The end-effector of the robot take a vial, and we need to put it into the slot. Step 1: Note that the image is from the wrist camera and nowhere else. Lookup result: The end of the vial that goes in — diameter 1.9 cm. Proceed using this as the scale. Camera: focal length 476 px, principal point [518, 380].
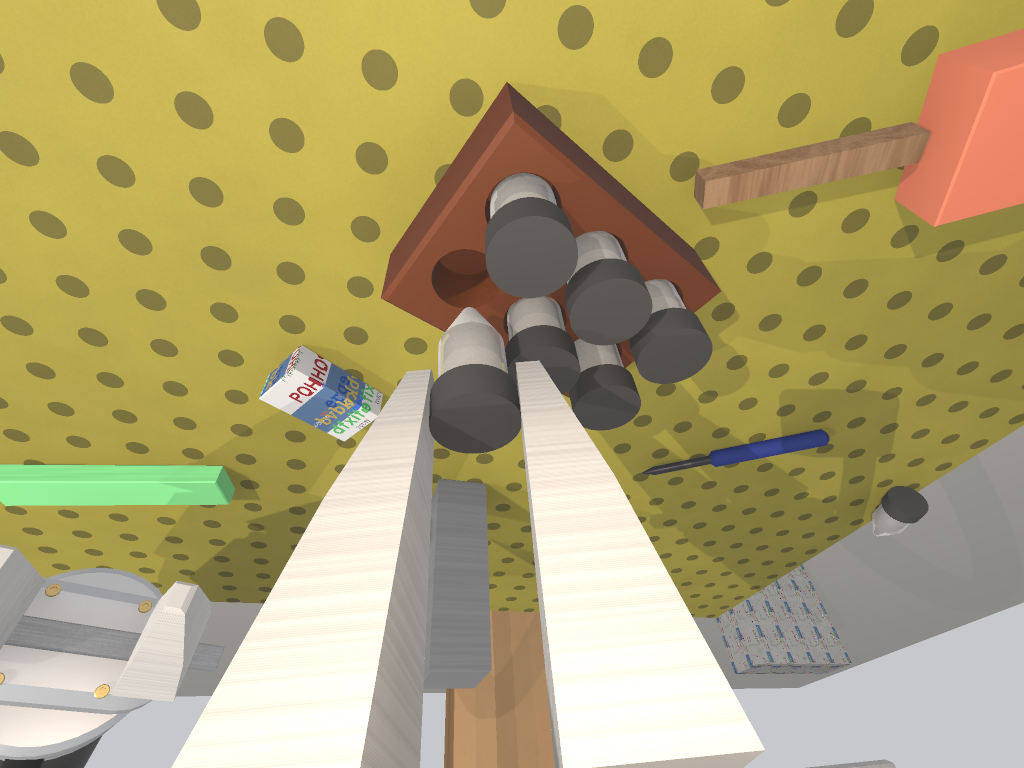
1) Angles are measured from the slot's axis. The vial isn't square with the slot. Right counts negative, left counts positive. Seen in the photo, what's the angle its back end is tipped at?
-2°
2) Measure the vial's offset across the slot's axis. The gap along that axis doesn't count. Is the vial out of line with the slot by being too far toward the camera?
No
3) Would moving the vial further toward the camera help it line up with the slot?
Yes
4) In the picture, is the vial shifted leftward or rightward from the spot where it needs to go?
It's shifted rightward.
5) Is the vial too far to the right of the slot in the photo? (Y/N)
Y
